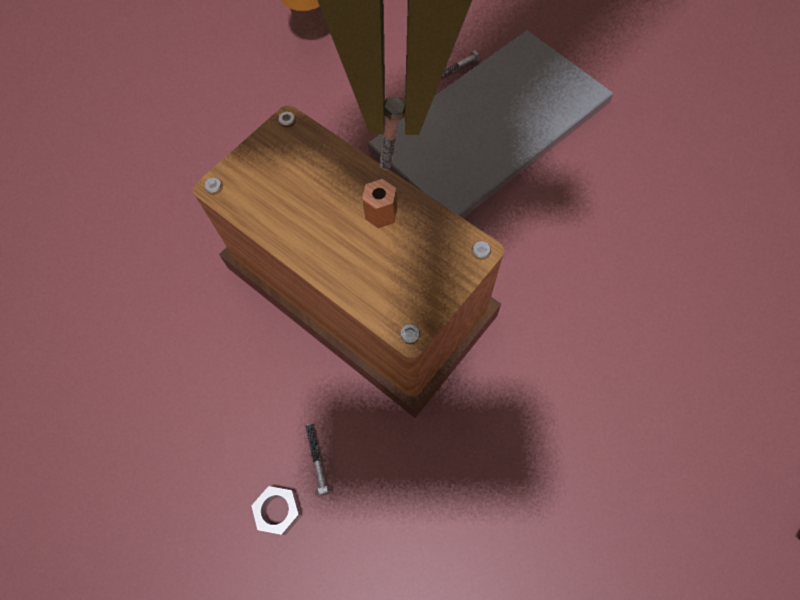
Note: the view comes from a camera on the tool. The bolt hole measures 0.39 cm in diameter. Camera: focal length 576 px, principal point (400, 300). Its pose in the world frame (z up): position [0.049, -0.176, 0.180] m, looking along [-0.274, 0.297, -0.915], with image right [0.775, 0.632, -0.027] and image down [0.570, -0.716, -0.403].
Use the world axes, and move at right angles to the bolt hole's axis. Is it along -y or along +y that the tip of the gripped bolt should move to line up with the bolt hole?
-y
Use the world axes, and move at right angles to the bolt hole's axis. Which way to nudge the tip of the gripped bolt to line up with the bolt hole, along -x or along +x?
-x
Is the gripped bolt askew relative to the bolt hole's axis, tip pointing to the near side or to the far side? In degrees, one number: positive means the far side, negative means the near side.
4
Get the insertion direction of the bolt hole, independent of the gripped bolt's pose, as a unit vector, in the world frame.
[0.00, 0.00, -1.00]
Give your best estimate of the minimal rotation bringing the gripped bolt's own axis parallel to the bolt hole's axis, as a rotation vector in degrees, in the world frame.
[3, -8, 0]
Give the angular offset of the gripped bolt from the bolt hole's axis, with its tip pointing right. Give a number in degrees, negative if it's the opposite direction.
-8
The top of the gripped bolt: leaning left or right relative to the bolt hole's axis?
Right
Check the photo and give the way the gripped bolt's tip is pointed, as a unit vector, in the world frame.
[-0.14, -0.05, -0.99]
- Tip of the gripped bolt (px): (385, 165)
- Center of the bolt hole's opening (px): (379, 193)
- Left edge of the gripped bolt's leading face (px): (379, 165)
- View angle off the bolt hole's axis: 34°
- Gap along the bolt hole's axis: 0.0118 m
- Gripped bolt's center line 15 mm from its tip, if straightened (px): (382, 125)
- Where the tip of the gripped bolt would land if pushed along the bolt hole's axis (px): (387, 191)
